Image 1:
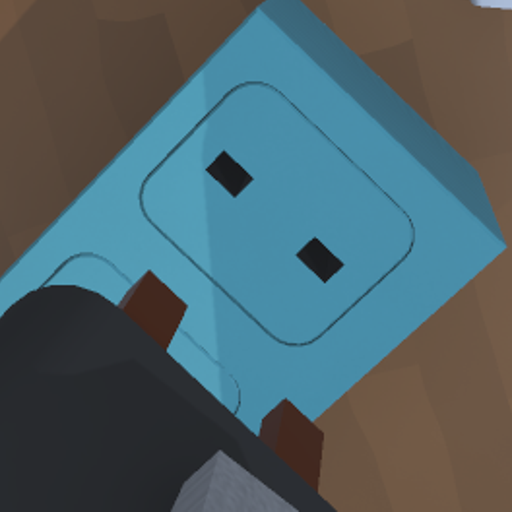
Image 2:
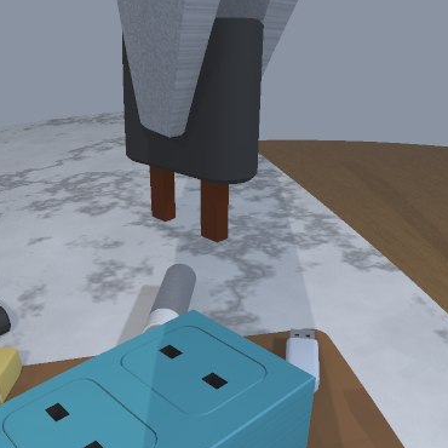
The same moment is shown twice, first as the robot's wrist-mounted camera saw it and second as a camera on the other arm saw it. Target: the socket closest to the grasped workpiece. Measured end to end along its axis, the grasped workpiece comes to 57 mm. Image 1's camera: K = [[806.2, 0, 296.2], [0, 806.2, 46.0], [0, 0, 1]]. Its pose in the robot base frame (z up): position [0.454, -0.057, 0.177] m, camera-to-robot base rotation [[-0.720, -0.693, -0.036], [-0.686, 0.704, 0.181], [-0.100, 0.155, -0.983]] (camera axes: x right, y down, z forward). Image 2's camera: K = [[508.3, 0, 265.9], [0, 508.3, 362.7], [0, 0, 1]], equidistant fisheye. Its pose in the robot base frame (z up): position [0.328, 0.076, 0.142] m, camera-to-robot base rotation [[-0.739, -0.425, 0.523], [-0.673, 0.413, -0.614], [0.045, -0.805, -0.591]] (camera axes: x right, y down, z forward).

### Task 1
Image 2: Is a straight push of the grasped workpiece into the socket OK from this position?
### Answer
Yes. It's lined up and straight, so push it straight in.
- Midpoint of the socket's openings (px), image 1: (274, 217)
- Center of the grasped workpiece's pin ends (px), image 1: (226, 360)
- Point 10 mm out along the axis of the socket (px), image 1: (267, 239)
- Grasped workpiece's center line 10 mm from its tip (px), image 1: (208, 411)
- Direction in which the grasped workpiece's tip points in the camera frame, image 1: [0.10, -0.16, 0.98]
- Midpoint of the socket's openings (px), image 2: (191, 365)
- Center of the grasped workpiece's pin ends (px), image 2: (187, 227)
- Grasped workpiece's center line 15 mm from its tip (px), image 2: (186, 176)
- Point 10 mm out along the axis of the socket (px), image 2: (190, 340)
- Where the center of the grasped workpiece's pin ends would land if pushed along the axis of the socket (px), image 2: (192, 364)
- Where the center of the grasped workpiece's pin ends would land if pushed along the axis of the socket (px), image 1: (276, 215)
